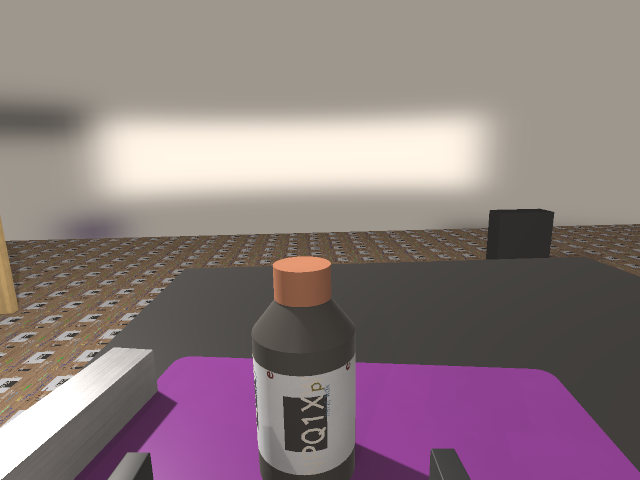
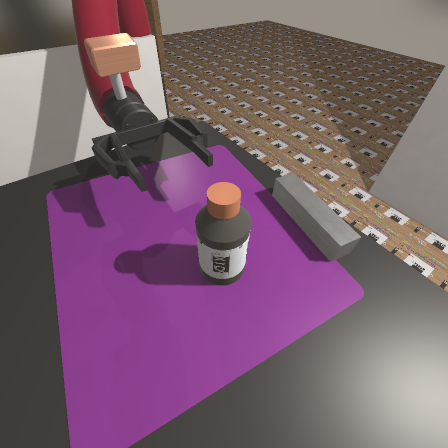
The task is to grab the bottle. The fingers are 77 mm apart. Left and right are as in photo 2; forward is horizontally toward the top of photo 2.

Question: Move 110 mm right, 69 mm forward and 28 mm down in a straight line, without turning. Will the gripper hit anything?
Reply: No
